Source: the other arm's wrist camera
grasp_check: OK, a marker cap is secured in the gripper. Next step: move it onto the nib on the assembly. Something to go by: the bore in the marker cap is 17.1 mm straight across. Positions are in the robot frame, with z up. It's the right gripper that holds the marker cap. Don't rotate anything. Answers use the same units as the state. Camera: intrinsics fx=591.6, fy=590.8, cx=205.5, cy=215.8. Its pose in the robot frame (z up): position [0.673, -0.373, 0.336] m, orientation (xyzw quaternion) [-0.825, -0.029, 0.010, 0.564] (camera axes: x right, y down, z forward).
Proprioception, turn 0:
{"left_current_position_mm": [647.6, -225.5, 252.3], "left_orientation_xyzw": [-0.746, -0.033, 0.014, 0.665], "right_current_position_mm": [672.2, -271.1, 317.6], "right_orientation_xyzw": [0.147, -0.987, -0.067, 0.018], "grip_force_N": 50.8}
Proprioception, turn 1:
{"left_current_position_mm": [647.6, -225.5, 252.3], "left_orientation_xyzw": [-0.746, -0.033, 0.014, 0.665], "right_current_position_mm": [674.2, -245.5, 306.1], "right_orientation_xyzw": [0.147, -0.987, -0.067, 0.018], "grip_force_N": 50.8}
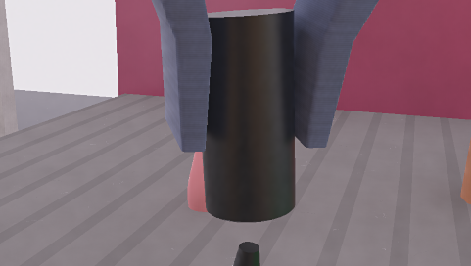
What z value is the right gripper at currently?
306.1
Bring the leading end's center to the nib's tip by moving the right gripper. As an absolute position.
[674.3, -248.7, 297.1]
